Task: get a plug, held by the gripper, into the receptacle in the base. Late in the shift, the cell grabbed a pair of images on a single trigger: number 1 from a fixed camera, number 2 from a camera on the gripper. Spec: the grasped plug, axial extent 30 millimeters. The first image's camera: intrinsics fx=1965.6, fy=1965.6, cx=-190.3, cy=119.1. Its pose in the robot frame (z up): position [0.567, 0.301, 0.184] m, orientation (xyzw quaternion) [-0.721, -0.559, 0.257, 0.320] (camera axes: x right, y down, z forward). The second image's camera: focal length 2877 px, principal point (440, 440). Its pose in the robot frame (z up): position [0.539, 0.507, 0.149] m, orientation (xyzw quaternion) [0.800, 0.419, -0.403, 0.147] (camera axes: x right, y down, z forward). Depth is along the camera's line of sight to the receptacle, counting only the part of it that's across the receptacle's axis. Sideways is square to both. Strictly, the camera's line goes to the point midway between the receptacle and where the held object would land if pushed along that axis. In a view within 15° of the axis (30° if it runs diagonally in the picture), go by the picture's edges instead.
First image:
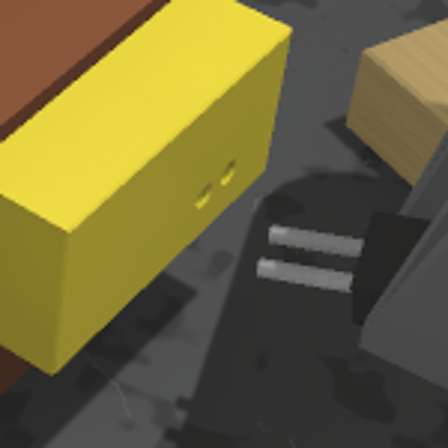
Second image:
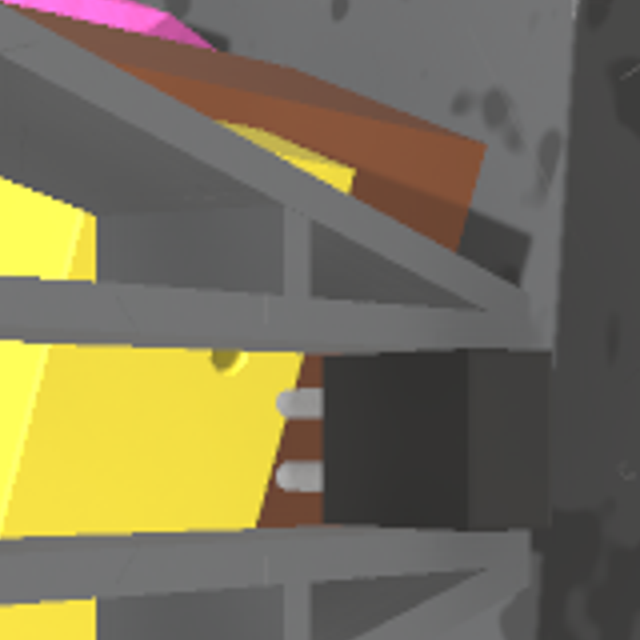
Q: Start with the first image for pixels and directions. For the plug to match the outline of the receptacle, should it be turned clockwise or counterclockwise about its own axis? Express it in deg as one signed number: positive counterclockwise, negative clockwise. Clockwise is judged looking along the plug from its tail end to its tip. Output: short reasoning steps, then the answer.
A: Across its tip, its midline runs from (257, 273) to (273, 227)
Matched to the receptacle, that would run from (257, 270) to (273, 230)
So it's rolled about 7° counterclockwise
Answer: -7
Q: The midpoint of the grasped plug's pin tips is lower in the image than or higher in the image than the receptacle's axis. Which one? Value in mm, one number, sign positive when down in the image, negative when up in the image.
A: 4.0
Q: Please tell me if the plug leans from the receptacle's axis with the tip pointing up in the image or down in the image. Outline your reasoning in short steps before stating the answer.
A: Tip at (265, 250)
10 mm back along its center line: (357, 266)
If it were straight, that would be at (345, 293)
The difference has a component of 29.7 px up in the image
At about 9.27 px/mm, that's 29.7 / 9.27 = 3.2 mm
Its tail end leans asin(3.2 / 10) = 19° that way, so its tip points down in the image
Answer: Down
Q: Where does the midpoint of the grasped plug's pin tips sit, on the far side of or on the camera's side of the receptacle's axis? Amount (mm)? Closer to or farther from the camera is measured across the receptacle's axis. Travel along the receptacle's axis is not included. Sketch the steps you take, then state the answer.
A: The first image: tip at (265, 250), receptacle at (216, 184)
The second image: tip at (288, 440), receptacle at (239, 320)
Let g be the gap along the axis, d the offset away from the first image's camera, and s the offset downward in the first image
s ≈ 4.0 mm
In the first image it looks 8.1 mm out along the axis: 0.94 g + 0.33 d = 8.1
In the second image it looks 5.8 mm across the axis (down is positive): -0.86 d + 0.51 s = 5.8
Solving: g = 10.2 mm, d = -4.4 mm
Answer: Camera's side, 4.4 mm
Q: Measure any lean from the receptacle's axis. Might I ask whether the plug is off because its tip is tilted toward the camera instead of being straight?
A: Yes
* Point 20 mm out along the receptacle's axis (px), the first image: (372, 265)
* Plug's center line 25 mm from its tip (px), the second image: (471, 440)
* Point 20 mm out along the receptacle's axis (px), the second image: (395, 403)
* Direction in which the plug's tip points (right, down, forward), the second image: [-0.50, 0.00, 0.86]
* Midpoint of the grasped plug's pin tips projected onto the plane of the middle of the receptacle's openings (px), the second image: (214, 397)
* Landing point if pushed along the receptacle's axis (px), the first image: (188, 208)
